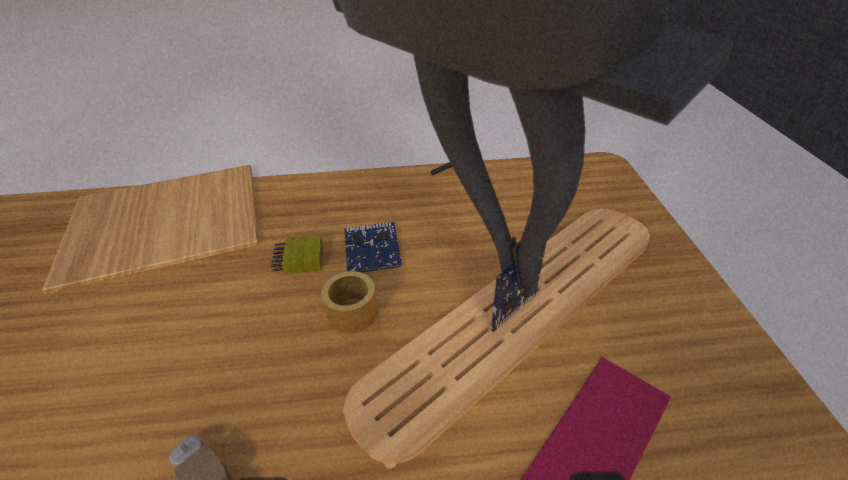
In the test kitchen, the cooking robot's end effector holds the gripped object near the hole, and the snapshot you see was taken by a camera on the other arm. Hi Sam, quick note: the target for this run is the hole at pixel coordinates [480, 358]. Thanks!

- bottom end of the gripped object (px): (513, 312)
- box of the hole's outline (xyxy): [453, 337, 505, 381]
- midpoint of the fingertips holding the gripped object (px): (520, 283)
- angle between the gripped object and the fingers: 13°
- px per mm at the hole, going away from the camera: 1.9
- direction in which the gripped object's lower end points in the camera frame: [0.05, 0.70, 0.71]
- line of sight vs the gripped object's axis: 36°
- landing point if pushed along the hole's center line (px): (513, 315)
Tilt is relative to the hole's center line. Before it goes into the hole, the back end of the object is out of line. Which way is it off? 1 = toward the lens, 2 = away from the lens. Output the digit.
1
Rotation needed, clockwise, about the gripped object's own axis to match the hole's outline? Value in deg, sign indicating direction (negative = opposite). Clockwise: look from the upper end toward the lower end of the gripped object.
0
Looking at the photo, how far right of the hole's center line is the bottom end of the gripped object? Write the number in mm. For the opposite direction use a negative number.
12
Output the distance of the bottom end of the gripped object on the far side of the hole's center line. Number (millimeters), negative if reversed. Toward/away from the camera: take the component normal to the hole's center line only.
28
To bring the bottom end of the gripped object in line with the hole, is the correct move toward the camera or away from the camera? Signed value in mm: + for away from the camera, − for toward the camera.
-28
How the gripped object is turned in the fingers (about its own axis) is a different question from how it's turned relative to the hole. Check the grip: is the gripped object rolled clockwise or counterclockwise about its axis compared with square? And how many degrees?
0°
